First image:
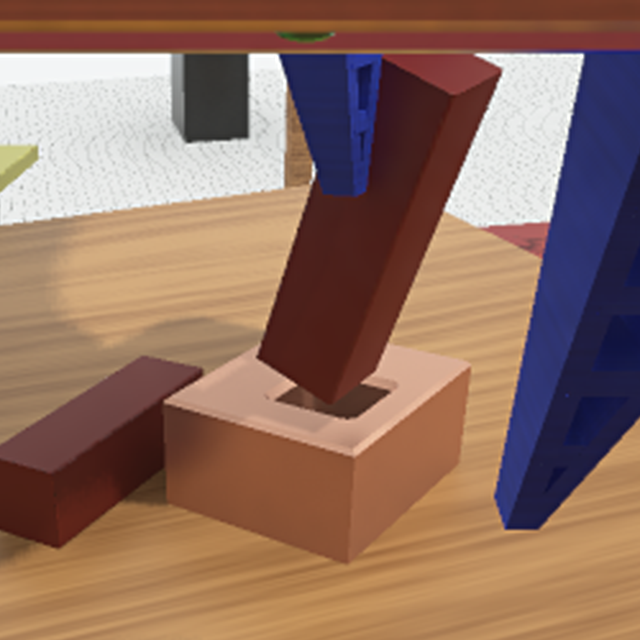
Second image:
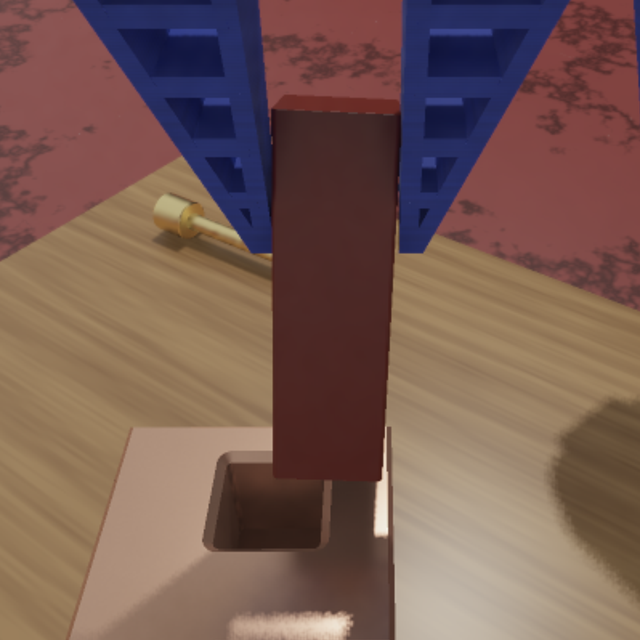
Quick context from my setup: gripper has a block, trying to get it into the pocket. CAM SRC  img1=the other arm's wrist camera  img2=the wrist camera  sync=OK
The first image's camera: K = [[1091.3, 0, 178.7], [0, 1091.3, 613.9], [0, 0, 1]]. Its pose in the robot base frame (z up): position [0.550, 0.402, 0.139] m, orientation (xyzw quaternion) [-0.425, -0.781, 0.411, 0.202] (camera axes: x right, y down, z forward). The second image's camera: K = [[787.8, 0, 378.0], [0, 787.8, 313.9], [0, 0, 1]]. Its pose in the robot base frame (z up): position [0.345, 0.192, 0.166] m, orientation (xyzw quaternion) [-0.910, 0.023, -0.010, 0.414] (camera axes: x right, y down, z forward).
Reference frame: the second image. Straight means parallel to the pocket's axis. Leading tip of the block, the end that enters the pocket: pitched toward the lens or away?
Toward the lens

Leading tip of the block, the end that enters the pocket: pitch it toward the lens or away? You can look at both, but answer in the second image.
Away

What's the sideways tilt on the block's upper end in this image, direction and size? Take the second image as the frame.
Right, 6°

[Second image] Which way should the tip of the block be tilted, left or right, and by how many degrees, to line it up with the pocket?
Right, 6 degrees

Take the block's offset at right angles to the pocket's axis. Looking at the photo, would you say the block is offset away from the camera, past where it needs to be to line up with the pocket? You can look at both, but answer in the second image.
Yes

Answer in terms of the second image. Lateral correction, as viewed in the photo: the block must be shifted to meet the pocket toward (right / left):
Left
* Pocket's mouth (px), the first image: [332, 389]
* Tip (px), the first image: [316, 363]
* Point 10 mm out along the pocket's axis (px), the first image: [334, 350]
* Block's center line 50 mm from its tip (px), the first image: [395, 153]
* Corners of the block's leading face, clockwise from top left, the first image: [254, 357], [304, 324], [377, 370], [330, 406]
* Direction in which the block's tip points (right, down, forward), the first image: [-0.21, 0.64, 0.74]
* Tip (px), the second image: [330, 451]
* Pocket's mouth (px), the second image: [270, 498]
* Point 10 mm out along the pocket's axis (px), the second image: [266, 468]
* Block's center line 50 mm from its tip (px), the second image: [336, 209]
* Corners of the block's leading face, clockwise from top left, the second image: [283, 423], [381, 427], [382, 482], [272, 478]
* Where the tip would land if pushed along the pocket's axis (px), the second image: [332, 486]
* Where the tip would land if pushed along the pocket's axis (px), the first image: [314, 411]
